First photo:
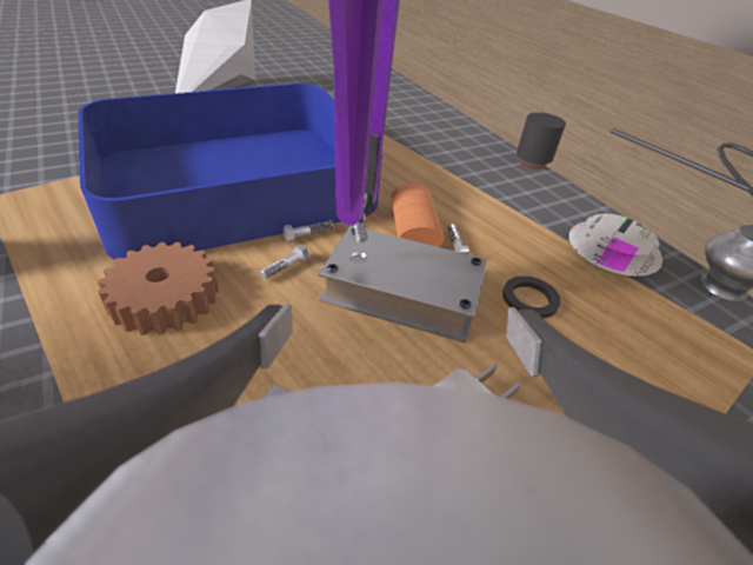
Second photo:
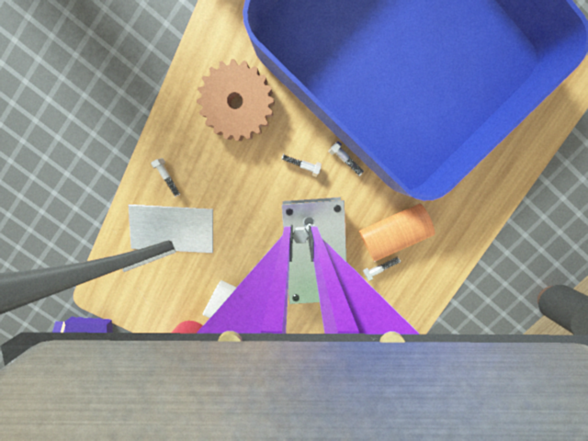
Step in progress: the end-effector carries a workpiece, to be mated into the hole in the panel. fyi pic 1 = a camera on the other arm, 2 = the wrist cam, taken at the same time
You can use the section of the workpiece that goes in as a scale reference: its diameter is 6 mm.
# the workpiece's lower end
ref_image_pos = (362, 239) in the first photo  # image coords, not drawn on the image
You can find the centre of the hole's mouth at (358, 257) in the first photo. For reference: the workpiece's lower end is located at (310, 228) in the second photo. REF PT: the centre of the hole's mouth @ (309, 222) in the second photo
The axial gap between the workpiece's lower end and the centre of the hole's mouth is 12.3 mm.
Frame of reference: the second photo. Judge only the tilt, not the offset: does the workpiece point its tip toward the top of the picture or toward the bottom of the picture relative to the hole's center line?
down

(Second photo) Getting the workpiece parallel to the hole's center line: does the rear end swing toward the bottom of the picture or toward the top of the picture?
down
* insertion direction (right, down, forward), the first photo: [-0.07, 0.75, 0.66]
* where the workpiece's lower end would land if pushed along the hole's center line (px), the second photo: (309, 224)
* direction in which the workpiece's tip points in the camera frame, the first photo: [0.08, 0.59, 0.81]

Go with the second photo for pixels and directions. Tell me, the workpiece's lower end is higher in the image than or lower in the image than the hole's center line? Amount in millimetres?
1.4 mm lower

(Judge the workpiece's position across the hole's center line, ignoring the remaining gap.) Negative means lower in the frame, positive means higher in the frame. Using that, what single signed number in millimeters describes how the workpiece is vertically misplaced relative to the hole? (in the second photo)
-1.4 mm
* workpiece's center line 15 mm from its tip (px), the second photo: (305, 231)
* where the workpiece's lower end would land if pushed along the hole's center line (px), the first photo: (361, 258)
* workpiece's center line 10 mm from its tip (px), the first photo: (360, 225)

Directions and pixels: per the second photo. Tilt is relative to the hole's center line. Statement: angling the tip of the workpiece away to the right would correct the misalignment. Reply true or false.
false

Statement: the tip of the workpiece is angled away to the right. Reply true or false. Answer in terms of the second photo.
true

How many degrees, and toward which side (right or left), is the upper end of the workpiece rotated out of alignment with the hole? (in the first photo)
9° to the left

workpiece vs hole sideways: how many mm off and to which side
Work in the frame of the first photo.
1.4 mm, right

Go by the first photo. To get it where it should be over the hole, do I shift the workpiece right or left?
left
